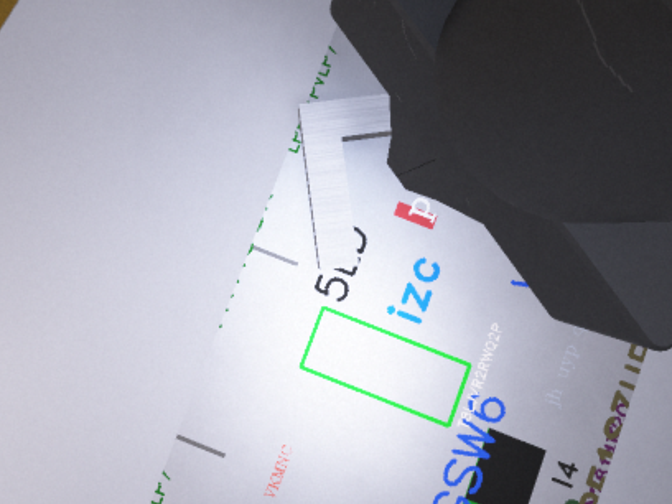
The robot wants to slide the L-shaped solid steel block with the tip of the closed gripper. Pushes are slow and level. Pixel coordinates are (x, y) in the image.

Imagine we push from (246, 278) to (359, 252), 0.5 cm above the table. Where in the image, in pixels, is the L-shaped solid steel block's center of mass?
(357, 154)

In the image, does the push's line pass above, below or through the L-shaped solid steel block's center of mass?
Below it

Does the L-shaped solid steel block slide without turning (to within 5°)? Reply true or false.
false
